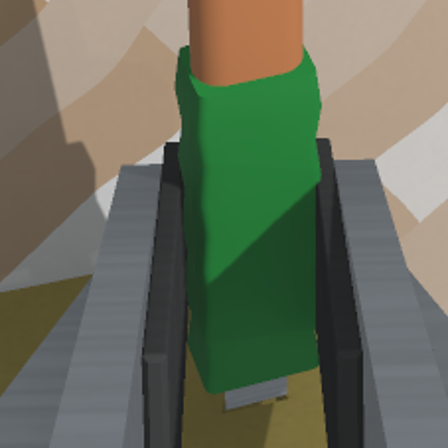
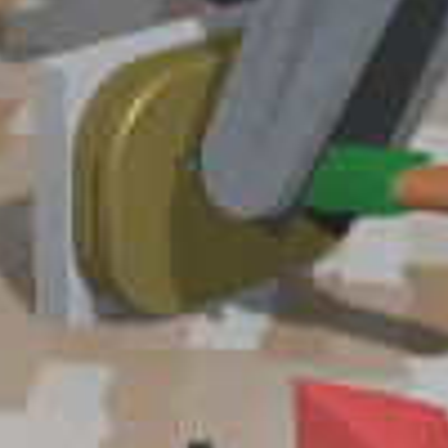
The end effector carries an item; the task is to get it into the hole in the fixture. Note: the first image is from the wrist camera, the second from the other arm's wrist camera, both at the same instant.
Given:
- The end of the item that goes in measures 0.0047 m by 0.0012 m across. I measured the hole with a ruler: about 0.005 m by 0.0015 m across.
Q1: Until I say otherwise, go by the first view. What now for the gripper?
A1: Swing the item's tail end 9° away from the camera, pivoting on its tip. Then guide it straight in.
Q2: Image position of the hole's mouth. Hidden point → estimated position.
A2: x=253, y=398
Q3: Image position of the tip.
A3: x=254, y=396
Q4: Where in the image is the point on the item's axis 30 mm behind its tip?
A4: x=247, y=81
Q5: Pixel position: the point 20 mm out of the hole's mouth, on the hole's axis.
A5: x=248, y=167
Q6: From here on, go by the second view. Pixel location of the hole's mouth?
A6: x=190, y=162
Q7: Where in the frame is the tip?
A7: x=192, y=161
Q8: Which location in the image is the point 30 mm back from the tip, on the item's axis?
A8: x=398, y=184
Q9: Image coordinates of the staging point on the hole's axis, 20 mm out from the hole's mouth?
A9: x=320, y=205
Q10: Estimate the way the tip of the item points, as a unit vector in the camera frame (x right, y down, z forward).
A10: [-0.70, -0.07, 0.71]
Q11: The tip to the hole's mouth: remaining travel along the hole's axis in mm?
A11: 0.3 mm
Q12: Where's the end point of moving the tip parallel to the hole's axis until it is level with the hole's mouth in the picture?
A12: x=190, y=161
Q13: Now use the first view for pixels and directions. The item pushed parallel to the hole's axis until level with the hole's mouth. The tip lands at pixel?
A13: x=254, y=399
